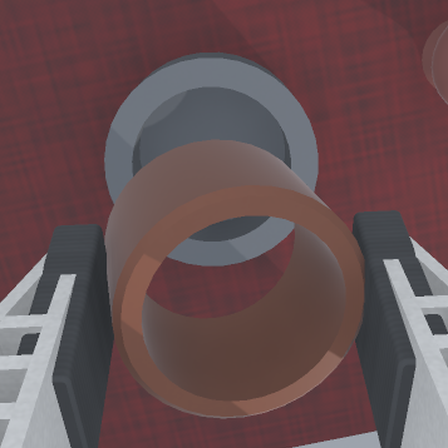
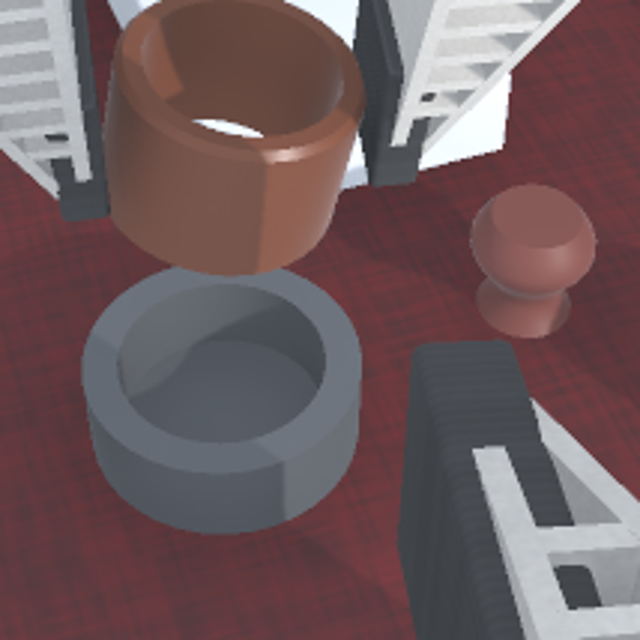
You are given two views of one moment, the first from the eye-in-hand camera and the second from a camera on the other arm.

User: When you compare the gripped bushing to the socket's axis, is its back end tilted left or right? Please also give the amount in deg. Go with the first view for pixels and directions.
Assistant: 11.1° right
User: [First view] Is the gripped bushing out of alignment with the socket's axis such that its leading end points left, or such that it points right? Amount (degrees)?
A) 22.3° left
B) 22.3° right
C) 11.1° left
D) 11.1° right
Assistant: C
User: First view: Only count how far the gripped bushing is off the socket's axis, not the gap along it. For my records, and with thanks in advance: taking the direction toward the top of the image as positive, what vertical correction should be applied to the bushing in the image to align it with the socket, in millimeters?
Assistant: +3 mm
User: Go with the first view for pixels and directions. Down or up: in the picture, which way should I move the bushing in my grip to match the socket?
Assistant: up
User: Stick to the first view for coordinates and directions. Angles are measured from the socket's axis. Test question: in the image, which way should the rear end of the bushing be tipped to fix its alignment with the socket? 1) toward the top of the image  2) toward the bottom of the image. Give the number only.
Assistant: 1
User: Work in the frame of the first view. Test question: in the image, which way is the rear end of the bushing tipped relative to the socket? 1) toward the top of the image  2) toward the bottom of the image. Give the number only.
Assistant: 2
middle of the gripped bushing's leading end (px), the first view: (213, 243)
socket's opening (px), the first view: (211, 167)
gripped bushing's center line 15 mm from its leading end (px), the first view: (232, 282)
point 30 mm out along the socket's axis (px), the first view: (210, 203)
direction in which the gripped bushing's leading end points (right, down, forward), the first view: [-0.22, -0.37, 0.90]
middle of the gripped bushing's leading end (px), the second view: (215, 185)
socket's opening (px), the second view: (221, 360)
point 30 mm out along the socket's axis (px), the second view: (214, 240)
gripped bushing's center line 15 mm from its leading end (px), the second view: (231, 114)
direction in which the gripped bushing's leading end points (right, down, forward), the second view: [-0.14, 0.60, 0.79]
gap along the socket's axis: 4.5 cm
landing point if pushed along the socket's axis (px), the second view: (226, 372)
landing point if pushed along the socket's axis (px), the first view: (214, 179)
